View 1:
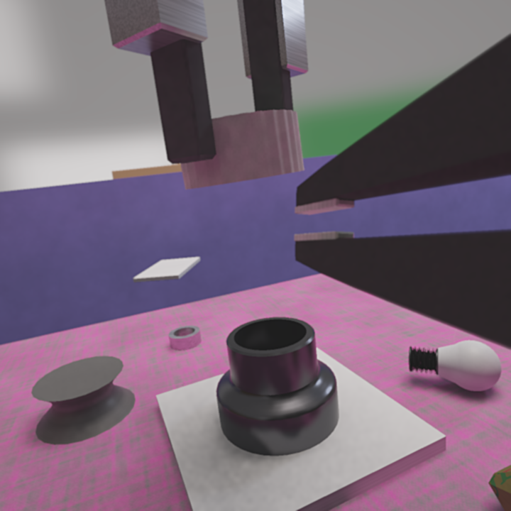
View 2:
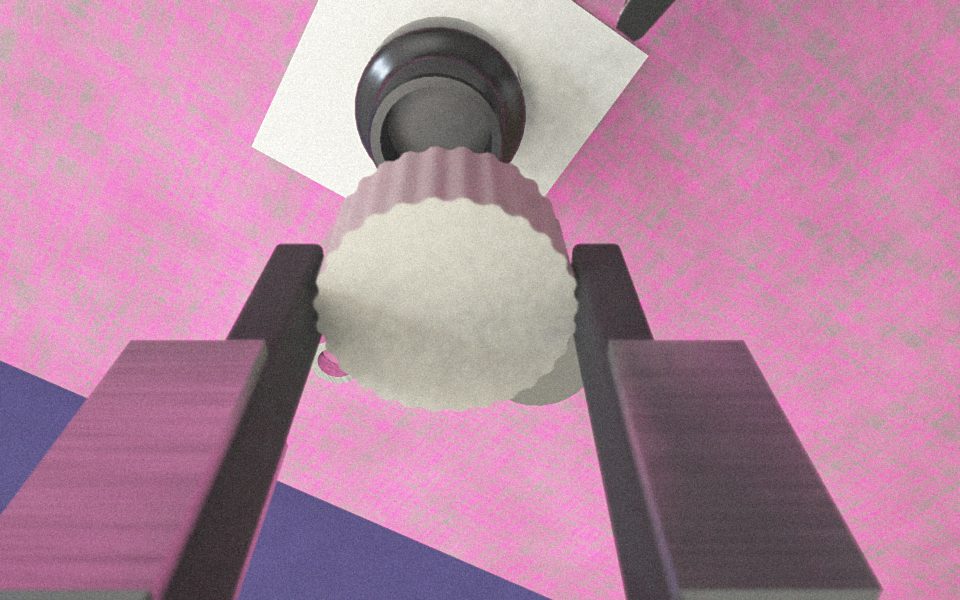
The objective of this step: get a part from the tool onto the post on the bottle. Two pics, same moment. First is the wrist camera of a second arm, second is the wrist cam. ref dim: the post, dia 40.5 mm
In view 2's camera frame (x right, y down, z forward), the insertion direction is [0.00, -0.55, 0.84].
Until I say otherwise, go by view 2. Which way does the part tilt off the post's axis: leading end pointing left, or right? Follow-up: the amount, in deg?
1.9° left

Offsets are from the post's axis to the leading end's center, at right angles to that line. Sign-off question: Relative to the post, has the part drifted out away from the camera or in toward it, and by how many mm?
In toward the camera, 1.8 mm

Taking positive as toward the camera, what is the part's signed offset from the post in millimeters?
+1.8 mm

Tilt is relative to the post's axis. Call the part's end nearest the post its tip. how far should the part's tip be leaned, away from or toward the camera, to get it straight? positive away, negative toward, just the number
+1.5°

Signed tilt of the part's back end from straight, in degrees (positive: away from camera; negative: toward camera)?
+1.5°
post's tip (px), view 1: (270, 333)
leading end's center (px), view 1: (244, 179)
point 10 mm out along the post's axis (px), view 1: (267, 312)
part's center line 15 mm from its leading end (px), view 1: (238, 141)
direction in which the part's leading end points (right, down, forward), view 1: [0.16, 0.96, 0.22]
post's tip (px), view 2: (436, 143)
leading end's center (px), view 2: (448, 255)
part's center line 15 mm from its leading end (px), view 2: (447, 296)
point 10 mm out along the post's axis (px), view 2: (434, 155)
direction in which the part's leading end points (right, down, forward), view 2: [-0.03, -0.57, 0.82]
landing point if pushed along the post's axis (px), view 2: (457, 140)
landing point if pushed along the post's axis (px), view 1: (263, 339)
